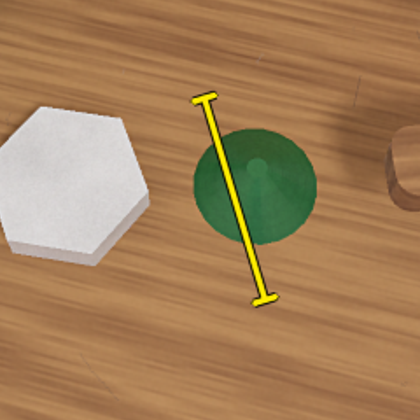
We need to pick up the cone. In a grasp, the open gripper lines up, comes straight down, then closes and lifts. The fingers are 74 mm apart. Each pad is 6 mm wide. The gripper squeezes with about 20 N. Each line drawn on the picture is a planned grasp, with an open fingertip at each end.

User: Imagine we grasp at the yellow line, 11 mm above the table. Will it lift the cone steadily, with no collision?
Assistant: No
